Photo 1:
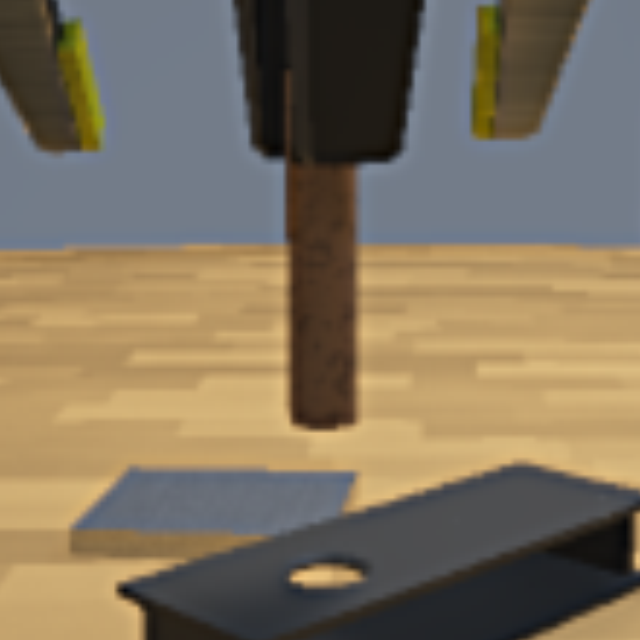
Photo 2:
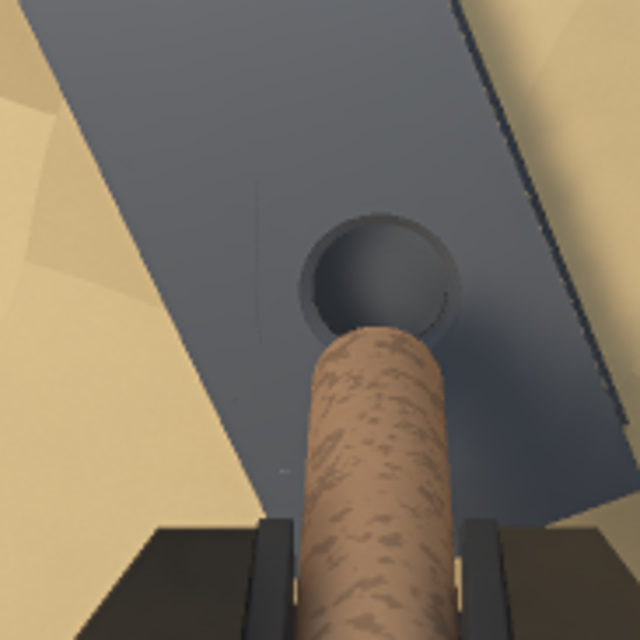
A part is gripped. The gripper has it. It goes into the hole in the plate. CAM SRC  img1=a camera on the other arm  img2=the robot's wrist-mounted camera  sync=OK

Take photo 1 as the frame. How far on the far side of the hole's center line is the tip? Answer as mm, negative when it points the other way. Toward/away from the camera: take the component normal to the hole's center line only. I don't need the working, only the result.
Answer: 0.3

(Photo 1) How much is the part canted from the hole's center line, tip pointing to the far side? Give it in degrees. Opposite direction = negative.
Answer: 0

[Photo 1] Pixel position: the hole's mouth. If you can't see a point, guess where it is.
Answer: [326, 568]

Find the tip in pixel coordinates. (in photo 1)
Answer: [323, 421]

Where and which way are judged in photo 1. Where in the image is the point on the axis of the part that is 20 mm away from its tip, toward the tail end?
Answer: [322, 293]

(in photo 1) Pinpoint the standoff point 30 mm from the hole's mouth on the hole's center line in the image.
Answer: [322, 384]

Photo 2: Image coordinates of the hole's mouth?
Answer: [379, 291]

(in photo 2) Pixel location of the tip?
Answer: [377, 387]

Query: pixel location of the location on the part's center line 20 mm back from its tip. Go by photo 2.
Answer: [377, 489]

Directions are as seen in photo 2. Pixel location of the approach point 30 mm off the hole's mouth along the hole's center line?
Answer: [381, 417]

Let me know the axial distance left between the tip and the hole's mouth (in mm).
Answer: 24.0 mm

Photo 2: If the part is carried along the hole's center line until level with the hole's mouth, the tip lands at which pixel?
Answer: [376, 289]

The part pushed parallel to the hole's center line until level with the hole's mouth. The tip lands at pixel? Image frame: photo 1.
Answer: [326, 568]
